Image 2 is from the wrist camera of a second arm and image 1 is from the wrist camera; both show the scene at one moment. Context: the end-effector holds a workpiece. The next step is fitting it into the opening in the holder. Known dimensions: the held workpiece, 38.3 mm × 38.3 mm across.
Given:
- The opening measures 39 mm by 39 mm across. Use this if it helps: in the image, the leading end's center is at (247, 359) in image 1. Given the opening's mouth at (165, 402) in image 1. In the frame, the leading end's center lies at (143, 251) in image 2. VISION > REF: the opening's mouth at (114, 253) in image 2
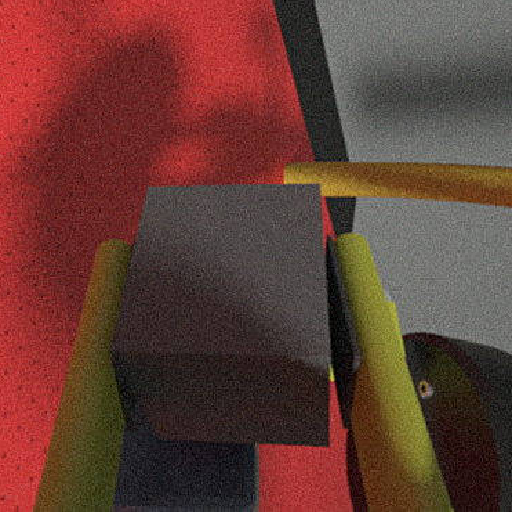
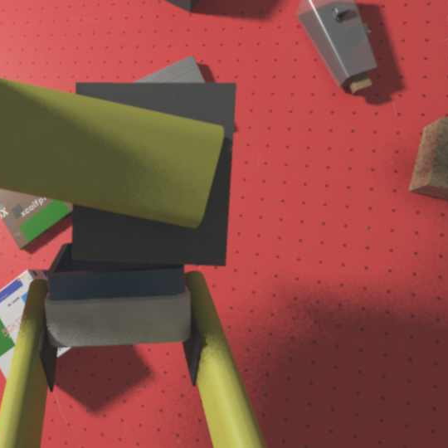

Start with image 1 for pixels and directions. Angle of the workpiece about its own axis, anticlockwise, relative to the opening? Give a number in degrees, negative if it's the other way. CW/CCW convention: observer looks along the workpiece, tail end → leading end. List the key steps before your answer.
Across its leading end, its midline runs from (172, 357) to (325, 361)
Matched to the opening, that would run from (171, 361) to (324, 357)
So it's rolled about 3° clockwise
Answer: -3
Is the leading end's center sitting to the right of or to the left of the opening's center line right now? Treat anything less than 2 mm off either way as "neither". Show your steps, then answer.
Leading end at (247, 359), opening at (165, 402)
Gap along the axis ≈ 5.6 mm
Pushed straight in, it lands at (246, 367)
Its miss has a component of 86.2 px to the right
Scale that way ≈ 3.98 px/mm
Offset = 86.2 / 3.98 = 21.7 mm
Answer: right
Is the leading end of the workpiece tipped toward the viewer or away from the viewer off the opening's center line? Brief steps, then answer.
If it were straight, the workpiece would be seen about 19° from end-on
It's seen about 25° from end-on
Its tail end leans 25 - 19 = 6° away from the viewer, so its leading end points toward the viewer
Answer: toward
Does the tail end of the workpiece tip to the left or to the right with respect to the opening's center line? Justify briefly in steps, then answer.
Leading end at (247, 359)
30 mm back along its center line: (233, 296)
If it were straight, that would be at (247, 308)
The difference has a component of 11.7 px to the left
At about 4.74 px/mm, that's 11.7 / 4.74 = 2.5 mm
Its tail end leans asin(2.5 / 30) = 5° that way, so its leading end points to the right
Answer: left
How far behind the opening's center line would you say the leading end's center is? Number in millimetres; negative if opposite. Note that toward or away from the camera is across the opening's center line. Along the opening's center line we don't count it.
4.8
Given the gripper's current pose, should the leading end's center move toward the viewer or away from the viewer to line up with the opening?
toward
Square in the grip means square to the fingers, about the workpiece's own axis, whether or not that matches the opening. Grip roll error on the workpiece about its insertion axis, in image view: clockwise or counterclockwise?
clockwise
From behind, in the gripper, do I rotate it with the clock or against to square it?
against
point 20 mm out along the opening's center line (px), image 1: (155, 375)
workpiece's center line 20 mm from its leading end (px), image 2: (145, 185)
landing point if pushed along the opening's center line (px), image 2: (144, 268)
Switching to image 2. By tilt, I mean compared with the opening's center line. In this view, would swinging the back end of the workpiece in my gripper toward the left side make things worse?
No
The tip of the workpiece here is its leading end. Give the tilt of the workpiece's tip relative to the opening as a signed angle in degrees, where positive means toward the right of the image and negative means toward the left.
-5°
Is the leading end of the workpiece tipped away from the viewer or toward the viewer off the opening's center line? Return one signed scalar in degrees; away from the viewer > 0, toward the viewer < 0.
-6
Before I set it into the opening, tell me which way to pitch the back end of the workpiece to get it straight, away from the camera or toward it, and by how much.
Toward the camera by 6°
